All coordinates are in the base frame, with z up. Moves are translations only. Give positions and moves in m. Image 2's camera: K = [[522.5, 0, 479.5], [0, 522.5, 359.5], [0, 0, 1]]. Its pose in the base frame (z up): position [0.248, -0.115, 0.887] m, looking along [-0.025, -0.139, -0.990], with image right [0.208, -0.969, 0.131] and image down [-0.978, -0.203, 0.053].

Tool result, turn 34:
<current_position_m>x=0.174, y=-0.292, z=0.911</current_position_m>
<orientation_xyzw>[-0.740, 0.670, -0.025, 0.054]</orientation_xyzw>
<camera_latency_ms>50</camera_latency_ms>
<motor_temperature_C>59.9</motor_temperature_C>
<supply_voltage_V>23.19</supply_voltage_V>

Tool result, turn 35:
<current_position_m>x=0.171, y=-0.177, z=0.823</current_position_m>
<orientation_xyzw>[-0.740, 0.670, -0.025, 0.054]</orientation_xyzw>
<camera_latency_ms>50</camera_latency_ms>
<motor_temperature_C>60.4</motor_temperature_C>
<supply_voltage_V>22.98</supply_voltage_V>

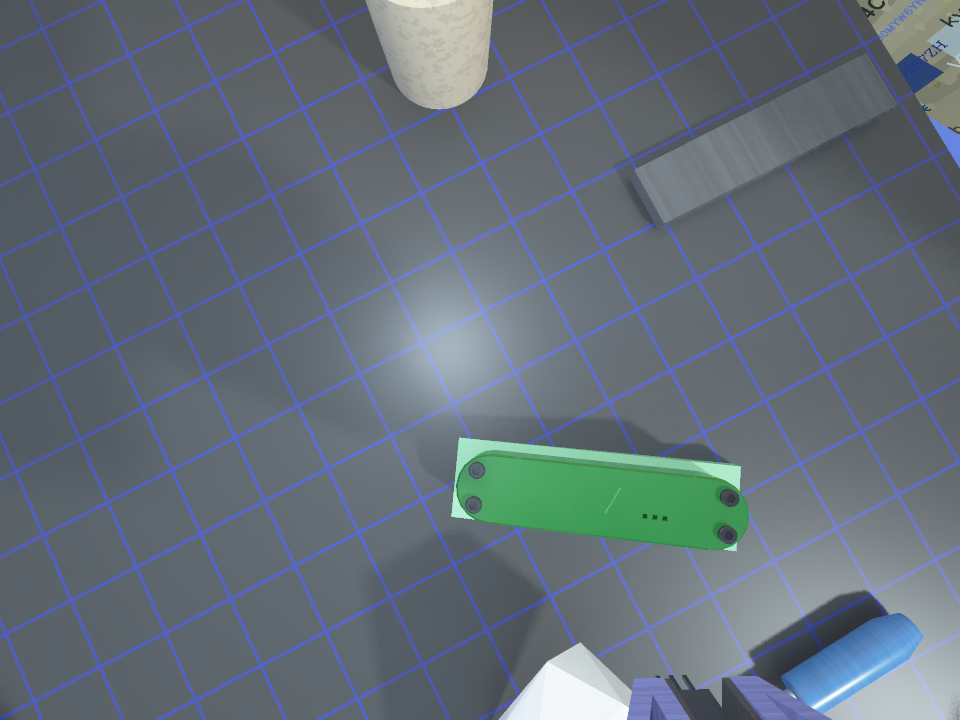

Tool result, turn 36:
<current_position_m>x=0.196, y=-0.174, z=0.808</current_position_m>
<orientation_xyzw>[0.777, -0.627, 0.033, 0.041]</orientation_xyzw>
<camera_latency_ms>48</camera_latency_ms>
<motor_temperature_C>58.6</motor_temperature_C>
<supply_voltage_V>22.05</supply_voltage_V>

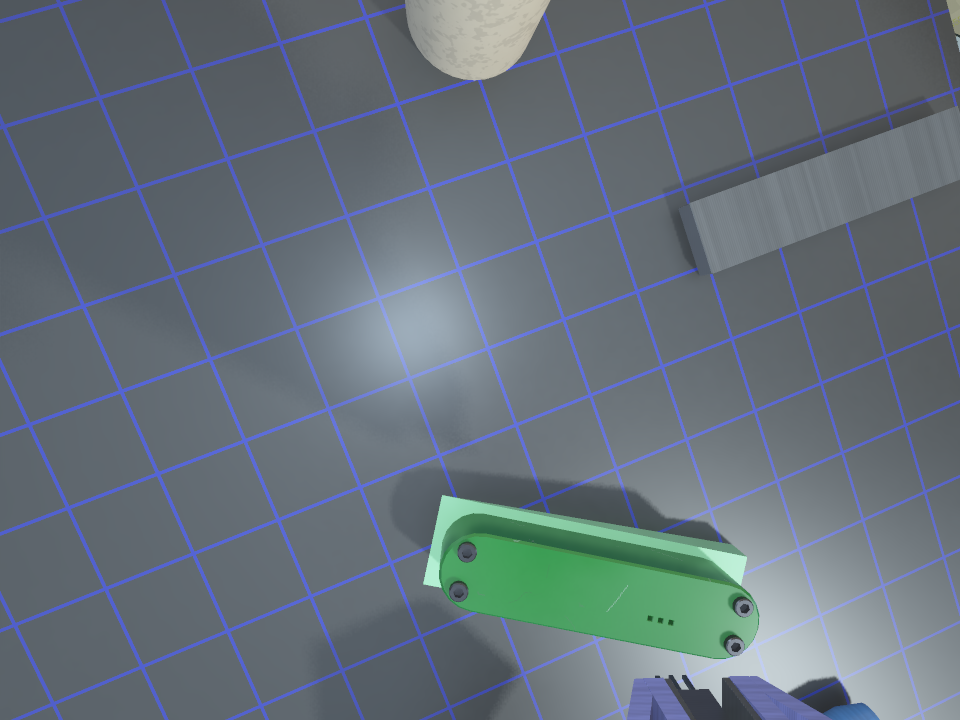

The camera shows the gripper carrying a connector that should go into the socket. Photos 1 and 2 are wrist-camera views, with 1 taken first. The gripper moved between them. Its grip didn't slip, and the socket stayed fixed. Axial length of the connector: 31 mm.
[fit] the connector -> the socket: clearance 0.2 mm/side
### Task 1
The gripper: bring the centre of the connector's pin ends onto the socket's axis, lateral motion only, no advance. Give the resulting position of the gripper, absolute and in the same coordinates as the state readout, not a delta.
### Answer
x=0.195, y=-0.182, z=0.809
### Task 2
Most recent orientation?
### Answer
[0.777, -0.627, 0.033, 0.041]
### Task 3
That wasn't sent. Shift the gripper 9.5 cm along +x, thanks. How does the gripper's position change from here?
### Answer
x=0.095, y=0.000, z=0.000
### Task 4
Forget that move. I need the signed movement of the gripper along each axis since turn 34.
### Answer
x=0.022, y=0.118, z=-0.103
